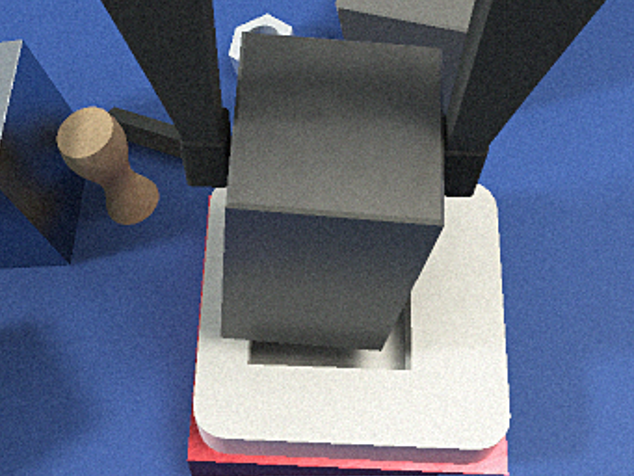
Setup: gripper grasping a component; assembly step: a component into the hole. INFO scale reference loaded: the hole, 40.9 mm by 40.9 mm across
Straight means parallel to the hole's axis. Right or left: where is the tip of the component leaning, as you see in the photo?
left
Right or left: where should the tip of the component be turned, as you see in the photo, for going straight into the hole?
right
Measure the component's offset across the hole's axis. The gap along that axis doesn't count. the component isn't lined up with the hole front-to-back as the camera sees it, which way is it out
back, away from the camera
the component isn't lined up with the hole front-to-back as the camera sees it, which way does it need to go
forward, toward the camera
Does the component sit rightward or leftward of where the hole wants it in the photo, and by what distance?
Leftward, 7.1 mm
